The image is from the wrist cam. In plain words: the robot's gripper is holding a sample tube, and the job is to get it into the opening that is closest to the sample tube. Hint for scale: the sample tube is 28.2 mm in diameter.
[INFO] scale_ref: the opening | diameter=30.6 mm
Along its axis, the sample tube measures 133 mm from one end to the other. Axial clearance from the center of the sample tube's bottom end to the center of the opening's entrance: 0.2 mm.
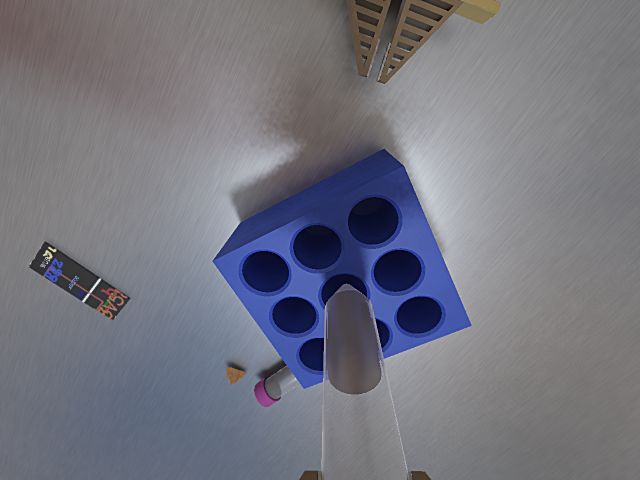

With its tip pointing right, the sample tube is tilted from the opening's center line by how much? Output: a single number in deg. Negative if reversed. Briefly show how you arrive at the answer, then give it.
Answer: Tip at (346, 288)
50 mm back along its center line: (351, 339)
If it were straight, that would be at (351, 339)
The difference has a component of 0.0 px right
At about 1.95 px/mm, that's 0.0 / 1.95 = 0.0 mm
Its back end leans asin(0.0 / 50) = 0° that way
So: 0
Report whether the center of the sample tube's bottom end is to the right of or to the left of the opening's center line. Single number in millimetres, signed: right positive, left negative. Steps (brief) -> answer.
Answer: Tip at (346, 288), opening at (344, 295)
Gap along the axis ≈ 0.2 mm
Pushed straight in, it lands at (346, 288)
Its miss has a component of 2.9 px right
Scale that way ≈ 1.52 px/mm
Offset = 2.9 / 1.52 = 1.9 mm
So: 1.9
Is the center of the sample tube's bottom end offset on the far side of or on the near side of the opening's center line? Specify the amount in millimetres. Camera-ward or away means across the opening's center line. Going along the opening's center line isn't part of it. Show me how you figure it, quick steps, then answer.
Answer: Tip at (346, 288), opening at (344, 295)
Gap along the axis ≈ 0.2 mm
Pushed straight in, it lands at (346, 288)
Its miss has a component of 7.5 px to the near side
Scale that way ≈ 1.31 px/mm
Offset = 7.5 / 1.31 = 5.7 mm
So: 5.7 mm to the near side
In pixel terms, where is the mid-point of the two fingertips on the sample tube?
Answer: (364, 475)
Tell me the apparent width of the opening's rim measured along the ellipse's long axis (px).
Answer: 46
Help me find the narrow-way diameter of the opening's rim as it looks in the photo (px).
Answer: 39
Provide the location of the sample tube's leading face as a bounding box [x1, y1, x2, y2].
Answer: [341, 283, 351, 293]
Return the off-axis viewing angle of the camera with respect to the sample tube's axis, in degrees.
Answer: 31
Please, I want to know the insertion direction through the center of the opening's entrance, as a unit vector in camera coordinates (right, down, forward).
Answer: [0.02, -0.39, 0.92]
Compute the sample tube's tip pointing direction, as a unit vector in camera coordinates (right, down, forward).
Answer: [0.02, -0.39, 0.92]
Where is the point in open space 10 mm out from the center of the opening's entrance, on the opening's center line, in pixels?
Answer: (344, 304)
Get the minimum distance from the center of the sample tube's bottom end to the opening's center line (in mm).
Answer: 6.0
